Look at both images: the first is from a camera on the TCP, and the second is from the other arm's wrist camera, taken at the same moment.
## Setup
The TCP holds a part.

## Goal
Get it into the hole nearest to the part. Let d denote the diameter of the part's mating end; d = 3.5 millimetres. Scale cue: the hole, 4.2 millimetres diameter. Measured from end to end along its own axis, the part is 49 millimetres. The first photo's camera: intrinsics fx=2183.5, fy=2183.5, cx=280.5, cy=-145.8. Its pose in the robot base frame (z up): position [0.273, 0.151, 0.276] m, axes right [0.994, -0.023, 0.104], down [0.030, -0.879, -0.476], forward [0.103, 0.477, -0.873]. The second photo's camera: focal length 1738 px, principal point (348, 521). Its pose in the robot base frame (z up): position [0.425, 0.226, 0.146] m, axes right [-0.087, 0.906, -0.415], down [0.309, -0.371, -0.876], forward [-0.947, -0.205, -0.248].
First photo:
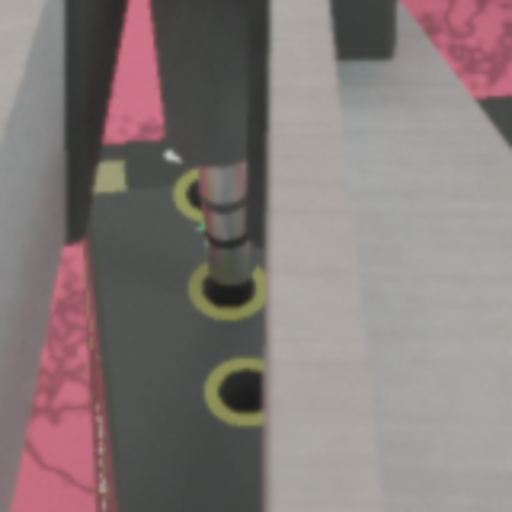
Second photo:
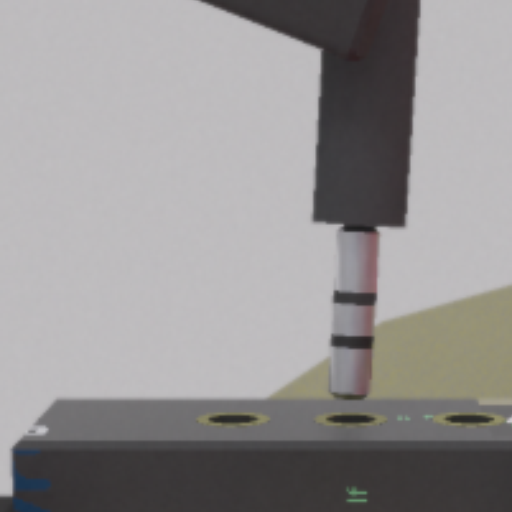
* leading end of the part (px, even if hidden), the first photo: (232, 273)
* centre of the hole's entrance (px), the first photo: (228, 288)
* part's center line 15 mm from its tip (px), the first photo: (217, 120)
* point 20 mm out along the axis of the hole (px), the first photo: (230, 92)
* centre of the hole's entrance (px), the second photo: (351, 419)
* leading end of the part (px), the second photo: (348, 398)
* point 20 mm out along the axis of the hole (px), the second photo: (351, 172)
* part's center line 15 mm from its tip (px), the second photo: (359, 212)
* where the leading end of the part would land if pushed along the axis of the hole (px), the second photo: (348, 420)
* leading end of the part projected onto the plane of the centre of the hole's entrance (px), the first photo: (232, 290)
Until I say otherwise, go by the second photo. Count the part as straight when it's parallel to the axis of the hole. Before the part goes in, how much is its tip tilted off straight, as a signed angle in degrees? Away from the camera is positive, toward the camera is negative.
-4°
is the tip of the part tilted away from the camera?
no
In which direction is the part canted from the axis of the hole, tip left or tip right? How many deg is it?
3° left
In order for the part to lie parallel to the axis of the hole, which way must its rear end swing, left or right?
left
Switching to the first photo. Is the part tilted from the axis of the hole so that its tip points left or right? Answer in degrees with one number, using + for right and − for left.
5
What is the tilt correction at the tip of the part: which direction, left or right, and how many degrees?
Left, 5°
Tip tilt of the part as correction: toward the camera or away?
As correction, the tip should be tilted 3° away from the camera.
